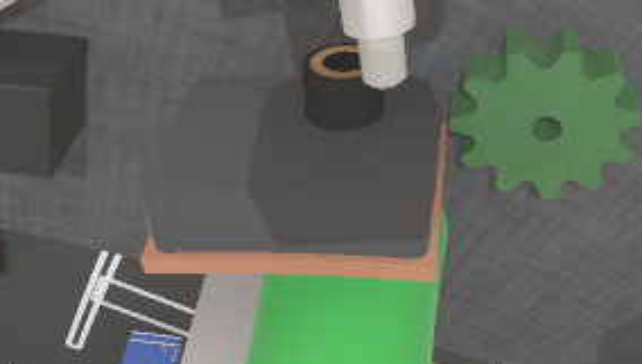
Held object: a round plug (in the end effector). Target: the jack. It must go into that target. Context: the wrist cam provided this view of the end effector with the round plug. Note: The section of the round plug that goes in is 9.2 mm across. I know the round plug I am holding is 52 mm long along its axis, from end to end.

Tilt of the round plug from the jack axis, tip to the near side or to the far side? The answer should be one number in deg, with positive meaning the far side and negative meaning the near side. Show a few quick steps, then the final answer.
If it were straight, the round plug would be seen about 59° from end-on
It's seen about 62° from end-on
Its tail end leans 62 - 59 = 3° to the far side, so its tip points to the near side
Answer: -3
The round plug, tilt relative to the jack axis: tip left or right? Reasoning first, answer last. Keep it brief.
Tip at (385, 81)
10 mm back along its center line: (381, 41)
If it were straight, that would be at (388, 42)
The difference has a component of 6.8 px left
At about 5.0 px/mm, that's 6.8 / 5.0 = 1.4 mm
Its tail end leans asin(1.4 / 10) = 8° that way, so its tip points right
Answer: right
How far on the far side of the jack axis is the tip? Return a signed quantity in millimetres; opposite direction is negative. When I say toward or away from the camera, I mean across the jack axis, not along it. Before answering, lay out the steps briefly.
Tip at (385, 81), jack at (344, 61)
Gap along the axis ≈ 0.6 mm
Pushed straight in, it lands at (385, 84)
Its miss has a component of 23.1 px to the near side
Scale that way ≈ 2.21 px/mm
Offset = 23.1 / 2.21 = 10.5 mm
Answer: -10.5
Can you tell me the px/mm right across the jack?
4.6
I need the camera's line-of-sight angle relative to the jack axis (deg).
60
